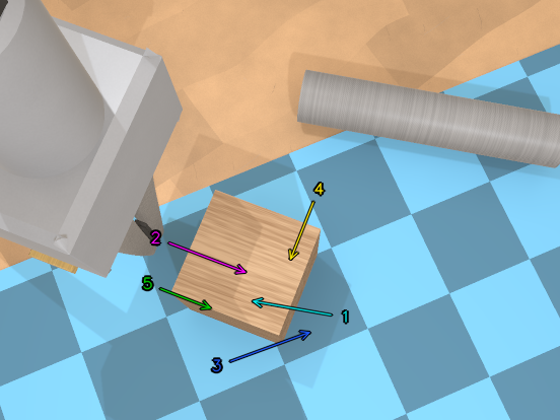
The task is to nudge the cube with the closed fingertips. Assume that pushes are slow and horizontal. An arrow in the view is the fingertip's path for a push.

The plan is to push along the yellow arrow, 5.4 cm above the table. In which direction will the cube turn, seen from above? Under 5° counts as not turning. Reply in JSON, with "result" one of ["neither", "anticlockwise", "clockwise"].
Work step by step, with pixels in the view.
The push goes from (313, 202) to (290, 258).
In the view, it goes mostly down.
The center of mass is at (250, 272). Projected to the push's height, it's at (247, 264).
The push's line passes right of the center of mass.
Pushing down, right of the center of mass, turns it clockwise.
Answer: {"result": "clockwise"}
